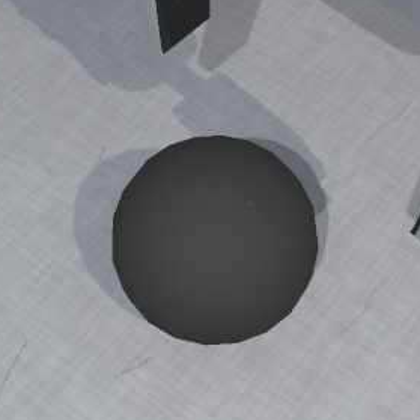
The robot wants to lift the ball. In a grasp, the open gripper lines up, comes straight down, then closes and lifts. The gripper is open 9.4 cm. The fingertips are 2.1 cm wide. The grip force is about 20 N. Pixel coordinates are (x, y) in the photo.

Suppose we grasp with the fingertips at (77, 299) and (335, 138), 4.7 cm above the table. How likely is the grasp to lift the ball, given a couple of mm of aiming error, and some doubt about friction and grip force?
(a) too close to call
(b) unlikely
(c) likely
a
